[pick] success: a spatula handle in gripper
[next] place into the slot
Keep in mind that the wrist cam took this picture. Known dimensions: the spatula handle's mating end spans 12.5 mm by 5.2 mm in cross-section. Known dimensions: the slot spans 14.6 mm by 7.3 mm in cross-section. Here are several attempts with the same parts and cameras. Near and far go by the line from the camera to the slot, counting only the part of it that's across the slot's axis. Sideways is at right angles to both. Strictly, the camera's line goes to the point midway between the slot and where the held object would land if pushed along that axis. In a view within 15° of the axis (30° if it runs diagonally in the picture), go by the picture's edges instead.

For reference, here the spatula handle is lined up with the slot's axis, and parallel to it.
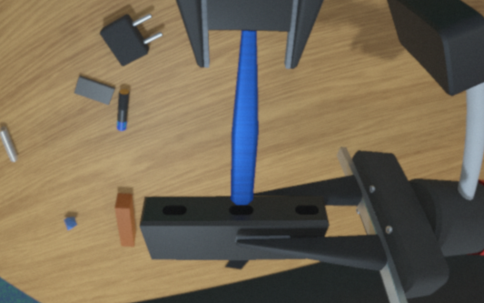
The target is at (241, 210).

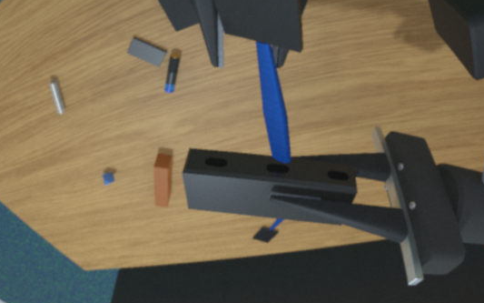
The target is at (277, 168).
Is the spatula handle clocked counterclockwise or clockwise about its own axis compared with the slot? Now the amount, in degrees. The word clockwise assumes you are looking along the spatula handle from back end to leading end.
Clockwise, 22.5°
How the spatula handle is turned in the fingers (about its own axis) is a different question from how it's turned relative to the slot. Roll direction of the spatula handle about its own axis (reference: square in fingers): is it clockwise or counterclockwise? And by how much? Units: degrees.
Clockwise, 28.7°
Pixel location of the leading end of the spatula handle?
(281, 159)
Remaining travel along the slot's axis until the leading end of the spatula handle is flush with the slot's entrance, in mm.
7.4 mm

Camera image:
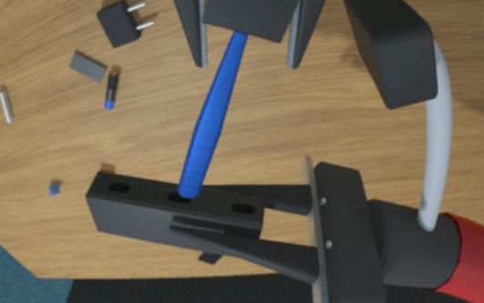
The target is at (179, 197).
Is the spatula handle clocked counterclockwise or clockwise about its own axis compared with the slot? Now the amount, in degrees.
Counterclockwise, 8.5°
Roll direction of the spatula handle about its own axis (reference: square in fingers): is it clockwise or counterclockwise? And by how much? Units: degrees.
Clockwise, 0.3°
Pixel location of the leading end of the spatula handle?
(186, 195)
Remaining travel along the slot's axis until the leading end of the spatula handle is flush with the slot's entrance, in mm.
10.2 mm

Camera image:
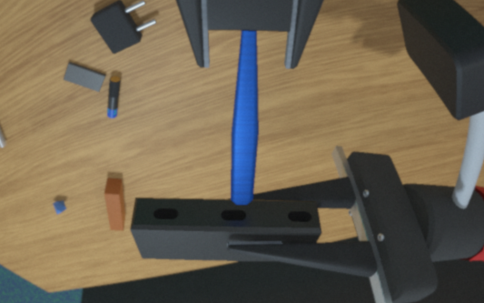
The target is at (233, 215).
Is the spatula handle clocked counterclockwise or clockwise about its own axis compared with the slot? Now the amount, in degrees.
0.0°
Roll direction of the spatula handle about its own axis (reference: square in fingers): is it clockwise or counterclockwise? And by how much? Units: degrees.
0.0°
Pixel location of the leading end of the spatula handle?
(241, 202)
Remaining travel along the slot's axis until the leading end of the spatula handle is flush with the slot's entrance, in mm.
6.5 mm

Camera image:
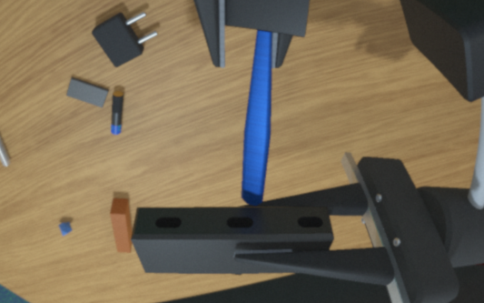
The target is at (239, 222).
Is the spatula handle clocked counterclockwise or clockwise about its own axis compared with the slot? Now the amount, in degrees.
Clockwise, 18.0°
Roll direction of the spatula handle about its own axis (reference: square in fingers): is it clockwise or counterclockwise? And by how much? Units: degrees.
Clockwise, 18.0°
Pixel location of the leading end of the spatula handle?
(251, 202)
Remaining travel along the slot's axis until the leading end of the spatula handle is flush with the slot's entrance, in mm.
0.2 mm

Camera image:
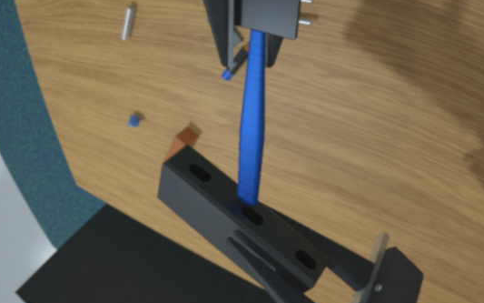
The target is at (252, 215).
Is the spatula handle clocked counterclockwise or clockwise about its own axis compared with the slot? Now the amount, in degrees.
Counterclockwise, 4.7°
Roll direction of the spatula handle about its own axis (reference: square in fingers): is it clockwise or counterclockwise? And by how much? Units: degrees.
Clockwise, 32.0°
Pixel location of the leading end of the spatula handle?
(247, 202)
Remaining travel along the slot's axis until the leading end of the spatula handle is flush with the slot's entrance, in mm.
1.2 mm

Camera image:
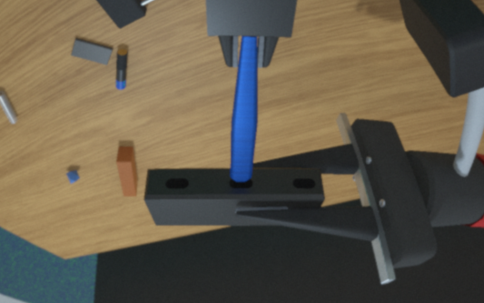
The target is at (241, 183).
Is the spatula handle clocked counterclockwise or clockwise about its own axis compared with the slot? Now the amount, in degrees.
0.0°
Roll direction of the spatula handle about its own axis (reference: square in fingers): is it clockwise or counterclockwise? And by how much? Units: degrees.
0.0°
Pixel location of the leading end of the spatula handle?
(240, 179)
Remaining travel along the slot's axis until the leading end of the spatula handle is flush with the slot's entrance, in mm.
4.7 mm
